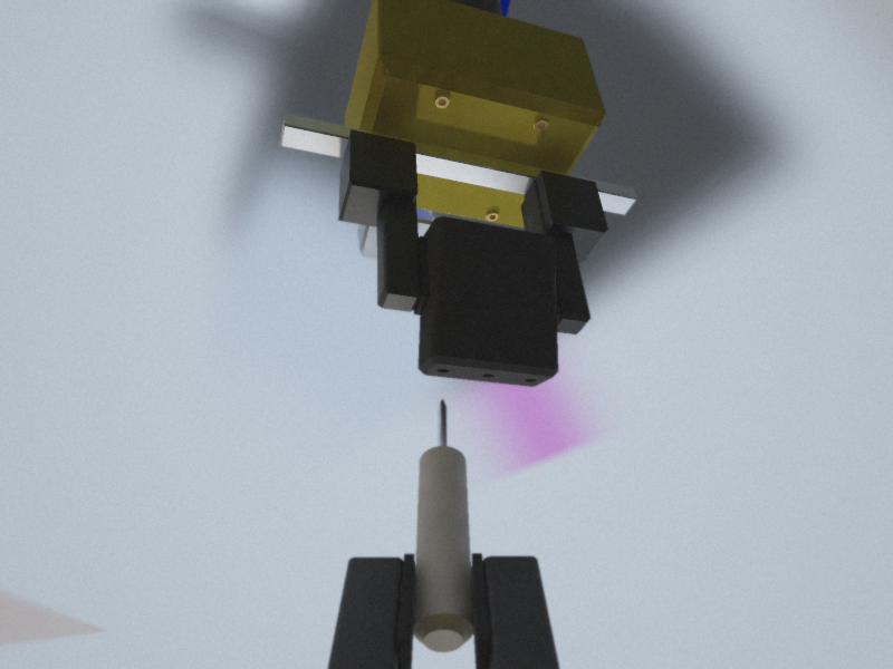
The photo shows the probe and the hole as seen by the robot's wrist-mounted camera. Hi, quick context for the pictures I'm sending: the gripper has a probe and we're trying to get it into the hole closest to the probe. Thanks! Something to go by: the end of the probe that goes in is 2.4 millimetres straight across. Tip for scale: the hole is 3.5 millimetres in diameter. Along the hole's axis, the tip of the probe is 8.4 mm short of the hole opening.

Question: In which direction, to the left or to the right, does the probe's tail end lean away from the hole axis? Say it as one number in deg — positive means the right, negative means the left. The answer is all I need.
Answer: 1
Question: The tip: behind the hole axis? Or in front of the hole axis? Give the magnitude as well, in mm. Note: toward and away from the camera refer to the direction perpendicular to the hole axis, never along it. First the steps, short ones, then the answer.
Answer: Tip at (442, 398), hole at (443, 370)
Gap along the axis ≈ 8.4 mm
Pushed straight in, it lands at (443, 368)
Its miss has a component of 2.2 px toward the viewer
Scale that way ≈ 0.96 px/mm
Offset = 2.2 / 0.96 = 2.3 mm
=> 2.3 mm in front
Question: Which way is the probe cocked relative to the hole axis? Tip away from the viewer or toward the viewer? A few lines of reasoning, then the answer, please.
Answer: If it were straight, the probe would be seen about 77° from end-on
It's seen about 39° from end-on
Its tail end leans 77 - 39 = 38° toward the viewer, so its tip points away from the viewer
=> Away
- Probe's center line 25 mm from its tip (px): (442, 465)
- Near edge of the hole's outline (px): (443, 369)
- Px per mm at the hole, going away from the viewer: 0.9
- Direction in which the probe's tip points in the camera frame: [-0.01, -0.55, 0.83]
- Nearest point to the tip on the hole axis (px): (442, 400)
